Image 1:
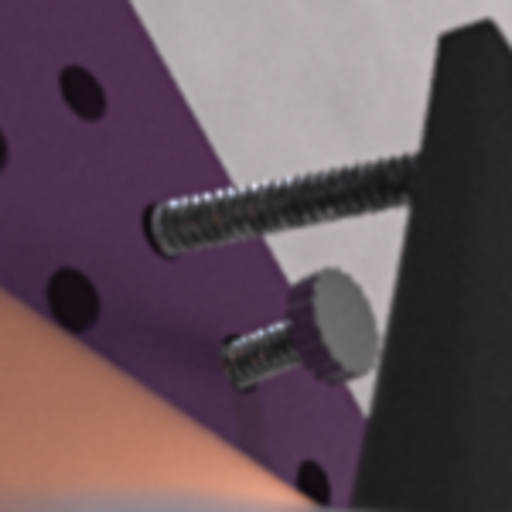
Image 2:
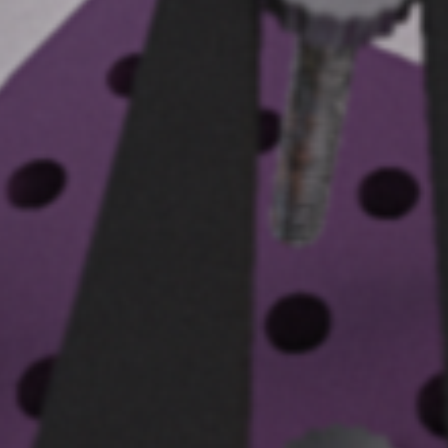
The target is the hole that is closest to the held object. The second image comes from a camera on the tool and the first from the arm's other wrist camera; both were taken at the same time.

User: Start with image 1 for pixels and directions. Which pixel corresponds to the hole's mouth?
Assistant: (74, 300)
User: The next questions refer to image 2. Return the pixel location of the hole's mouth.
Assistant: (298, 322)
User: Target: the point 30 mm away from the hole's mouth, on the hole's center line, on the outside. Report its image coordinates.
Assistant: (251, 128)
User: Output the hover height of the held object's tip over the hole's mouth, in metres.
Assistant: 0.0091 m
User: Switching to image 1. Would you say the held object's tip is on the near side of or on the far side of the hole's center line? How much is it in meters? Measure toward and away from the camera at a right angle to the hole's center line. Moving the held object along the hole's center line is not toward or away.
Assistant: far side, 0.0041 m
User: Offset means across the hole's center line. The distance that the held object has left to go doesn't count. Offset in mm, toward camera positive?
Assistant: -4.1 mm
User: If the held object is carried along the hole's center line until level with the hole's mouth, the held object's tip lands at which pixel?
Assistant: (90, 263)
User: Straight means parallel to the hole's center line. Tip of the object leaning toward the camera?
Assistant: Yes
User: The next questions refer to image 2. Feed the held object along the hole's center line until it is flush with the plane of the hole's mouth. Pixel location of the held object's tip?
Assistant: (307, 277)
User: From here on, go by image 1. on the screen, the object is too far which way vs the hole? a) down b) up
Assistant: b
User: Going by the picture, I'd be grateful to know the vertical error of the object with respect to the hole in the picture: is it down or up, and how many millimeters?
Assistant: Up, 2.6 mm
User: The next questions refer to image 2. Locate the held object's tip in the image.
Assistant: (295, 224)
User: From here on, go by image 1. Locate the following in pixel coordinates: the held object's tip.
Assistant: (165, 229)
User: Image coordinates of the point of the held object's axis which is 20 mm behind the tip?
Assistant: (364, 188)
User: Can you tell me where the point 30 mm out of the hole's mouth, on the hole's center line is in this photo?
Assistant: (343, 181)
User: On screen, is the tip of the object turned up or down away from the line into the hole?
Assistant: up
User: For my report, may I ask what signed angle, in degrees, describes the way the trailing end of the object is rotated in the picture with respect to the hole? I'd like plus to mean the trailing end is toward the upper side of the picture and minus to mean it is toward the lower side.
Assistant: -12°
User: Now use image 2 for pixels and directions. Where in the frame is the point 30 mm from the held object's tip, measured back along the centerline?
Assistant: (329, 25)
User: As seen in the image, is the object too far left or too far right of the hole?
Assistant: Too far right
